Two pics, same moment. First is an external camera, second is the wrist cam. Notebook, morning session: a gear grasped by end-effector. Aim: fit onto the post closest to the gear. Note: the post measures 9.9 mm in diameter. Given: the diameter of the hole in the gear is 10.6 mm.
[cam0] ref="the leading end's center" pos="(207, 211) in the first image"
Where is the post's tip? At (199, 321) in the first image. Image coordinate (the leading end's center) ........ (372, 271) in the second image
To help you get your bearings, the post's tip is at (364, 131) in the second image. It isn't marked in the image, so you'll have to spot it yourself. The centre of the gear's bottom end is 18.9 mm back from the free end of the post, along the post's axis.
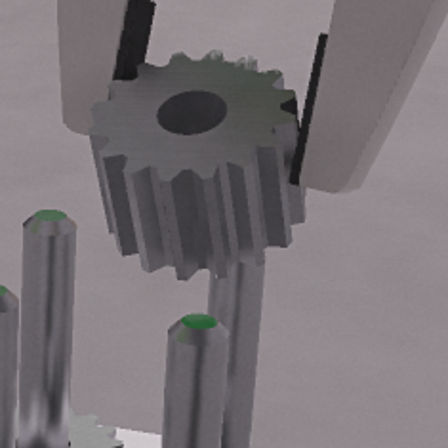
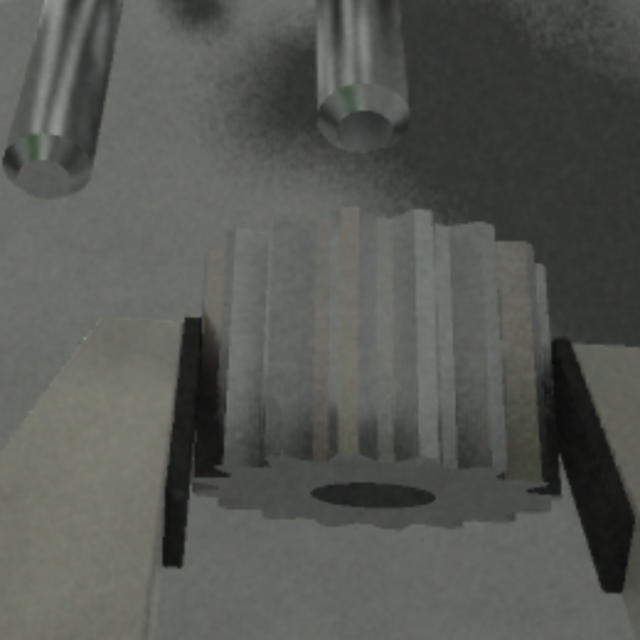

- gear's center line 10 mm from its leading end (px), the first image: (199, 162)
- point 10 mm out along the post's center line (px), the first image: (203, 264)
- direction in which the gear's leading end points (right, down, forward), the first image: [0.14, 0.74, 0.66]
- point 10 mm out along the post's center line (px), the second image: (368, 201)
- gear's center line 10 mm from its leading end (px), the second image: (372, 380)
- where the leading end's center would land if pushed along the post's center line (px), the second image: (364, 131)
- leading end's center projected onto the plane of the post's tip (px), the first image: (199, 321)

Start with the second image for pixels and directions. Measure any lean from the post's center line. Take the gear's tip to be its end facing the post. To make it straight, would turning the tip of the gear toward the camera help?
No

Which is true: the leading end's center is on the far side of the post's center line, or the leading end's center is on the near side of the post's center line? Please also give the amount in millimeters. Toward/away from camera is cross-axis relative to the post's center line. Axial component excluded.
0.0 mm

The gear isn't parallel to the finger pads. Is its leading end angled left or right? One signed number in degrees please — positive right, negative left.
0

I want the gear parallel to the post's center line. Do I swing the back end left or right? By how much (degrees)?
3° right
